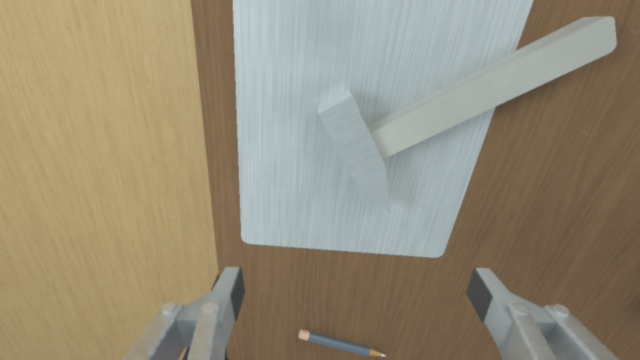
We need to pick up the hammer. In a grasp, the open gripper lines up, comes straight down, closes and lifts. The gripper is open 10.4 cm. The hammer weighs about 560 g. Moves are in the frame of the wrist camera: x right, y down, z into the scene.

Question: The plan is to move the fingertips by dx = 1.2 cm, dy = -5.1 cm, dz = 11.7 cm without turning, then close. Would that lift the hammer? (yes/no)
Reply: yes
